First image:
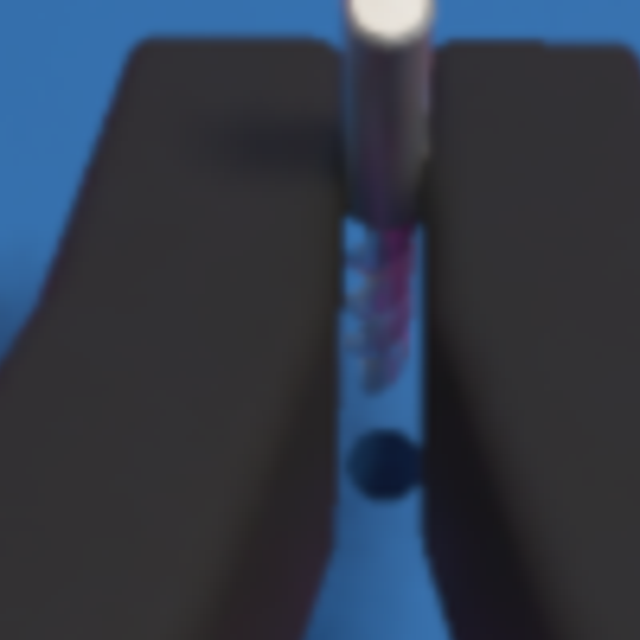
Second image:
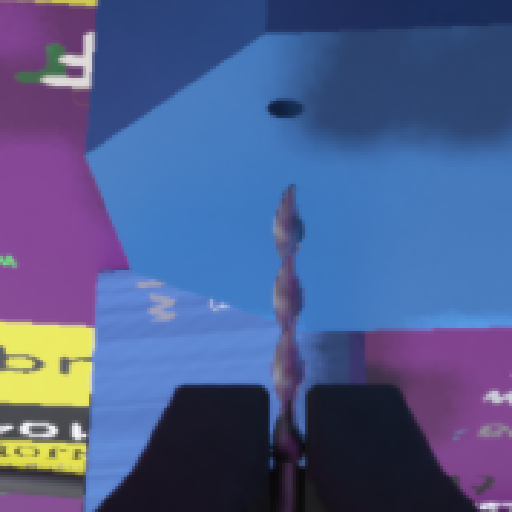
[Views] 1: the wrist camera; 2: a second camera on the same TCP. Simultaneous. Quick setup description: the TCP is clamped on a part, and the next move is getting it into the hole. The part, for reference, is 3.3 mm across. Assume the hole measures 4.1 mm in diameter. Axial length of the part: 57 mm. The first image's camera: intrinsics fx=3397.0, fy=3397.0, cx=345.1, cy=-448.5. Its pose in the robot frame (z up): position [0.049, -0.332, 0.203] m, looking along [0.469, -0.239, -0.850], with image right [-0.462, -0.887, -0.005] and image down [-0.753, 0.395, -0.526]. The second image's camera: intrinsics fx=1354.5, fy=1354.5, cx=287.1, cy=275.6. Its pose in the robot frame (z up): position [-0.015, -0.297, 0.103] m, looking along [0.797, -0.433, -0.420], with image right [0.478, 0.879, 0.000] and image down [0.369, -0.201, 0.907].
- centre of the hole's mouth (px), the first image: x=384, y=465
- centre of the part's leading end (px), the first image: x=376, y=365
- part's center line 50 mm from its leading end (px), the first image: x=387, y=63
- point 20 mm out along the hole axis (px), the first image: x=387, y=340
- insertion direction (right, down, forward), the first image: [0.00, 0.53, 0.85]
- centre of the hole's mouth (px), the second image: x=285, y=108
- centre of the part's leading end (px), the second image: x=289, y=192
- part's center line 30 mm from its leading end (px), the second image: x=287, y=451
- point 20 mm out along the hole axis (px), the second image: x=284, y=275
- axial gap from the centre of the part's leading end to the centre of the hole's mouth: 9.1 mm
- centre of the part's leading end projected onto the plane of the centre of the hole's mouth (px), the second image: x=289, y=120
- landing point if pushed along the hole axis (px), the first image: x=376, y=420
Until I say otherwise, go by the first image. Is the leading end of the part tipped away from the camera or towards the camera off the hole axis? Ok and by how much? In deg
away, 5°
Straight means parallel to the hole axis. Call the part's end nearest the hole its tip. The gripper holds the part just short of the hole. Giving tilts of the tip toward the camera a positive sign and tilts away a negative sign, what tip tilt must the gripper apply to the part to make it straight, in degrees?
+5°
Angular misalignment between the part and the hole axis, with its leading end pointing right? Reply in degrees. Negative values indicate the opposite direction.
0
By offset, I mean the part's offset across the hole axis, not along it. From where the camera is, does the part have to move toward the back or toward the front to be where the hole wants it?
front
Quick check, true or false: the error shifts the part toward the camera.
False
